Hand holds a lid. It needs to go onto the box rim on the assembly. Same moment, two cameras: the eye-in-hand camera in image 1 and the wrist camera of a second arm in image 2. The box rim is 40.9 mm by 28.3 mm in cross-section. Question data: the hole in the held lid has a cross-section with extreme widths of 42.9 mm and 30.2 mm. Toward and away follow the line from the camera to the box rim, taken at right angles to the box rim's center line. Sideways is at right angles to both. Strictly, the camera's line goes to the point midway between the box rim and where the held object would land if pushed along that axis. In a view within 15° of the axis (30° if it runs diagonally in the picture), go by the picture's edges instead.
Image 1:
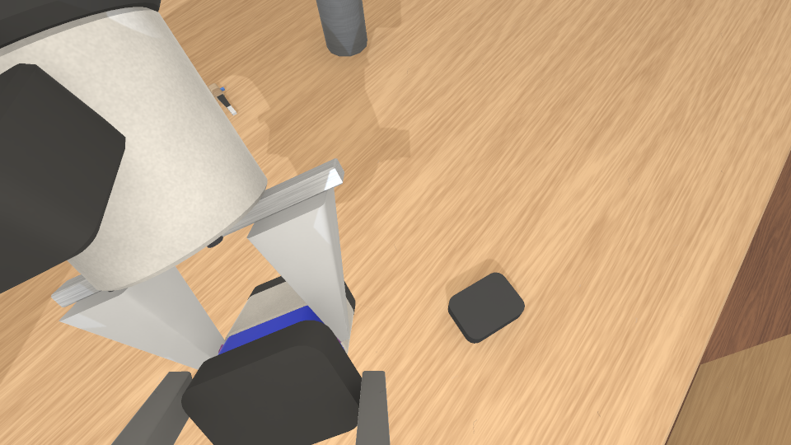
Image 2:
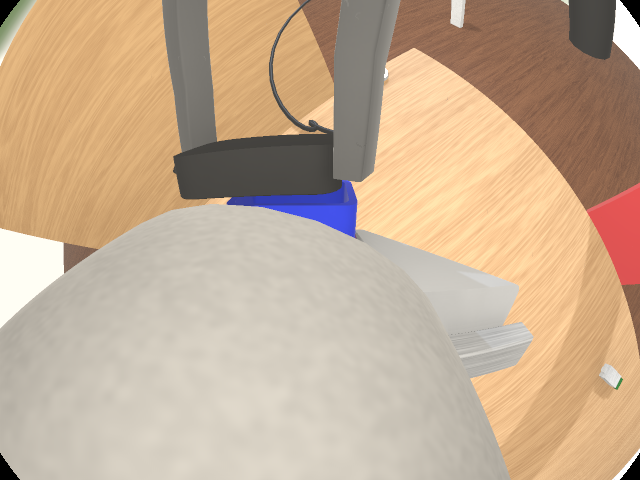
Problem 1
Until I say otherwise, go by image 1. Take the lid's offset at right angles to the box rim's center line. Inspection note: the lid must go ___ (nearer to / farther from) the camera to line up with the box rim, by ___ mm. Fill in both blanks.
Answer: Farther from, 9.8 mm

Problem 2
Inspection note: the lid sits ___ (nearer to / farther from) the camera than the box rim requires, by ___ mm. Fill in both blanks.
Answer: Nearer to, 9.8 mm

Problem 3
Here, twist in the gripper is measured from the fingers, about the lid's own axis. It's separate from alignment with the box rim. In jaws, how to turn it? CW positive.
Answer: +25°

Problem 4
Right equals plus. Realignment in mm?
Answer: -2.4 mm
